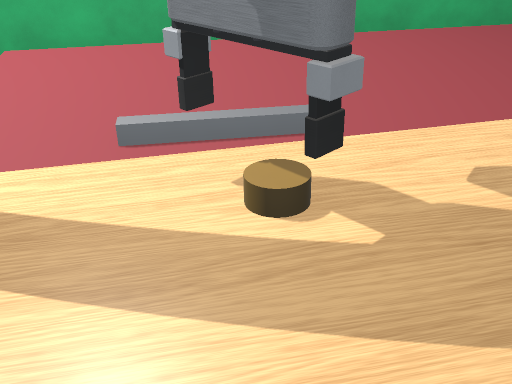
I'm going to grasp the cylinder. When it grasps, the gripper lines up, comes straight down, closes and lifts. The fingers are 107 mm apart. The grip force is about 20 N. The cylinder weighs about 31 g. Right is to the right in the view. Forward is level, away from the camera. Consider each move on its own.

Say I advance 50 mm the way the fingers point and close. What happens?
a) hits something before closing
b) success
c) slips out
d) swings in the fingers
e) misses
b

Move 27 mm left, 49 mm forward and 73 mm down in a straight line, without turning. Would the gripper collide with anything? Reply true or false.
true

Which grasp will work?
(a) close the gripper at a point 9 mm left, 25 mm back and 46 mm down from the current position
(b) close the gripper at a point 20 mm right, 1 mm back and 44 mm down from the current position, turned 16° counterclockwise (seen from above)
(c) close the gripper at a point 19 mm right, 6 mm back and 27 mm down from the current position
(b)
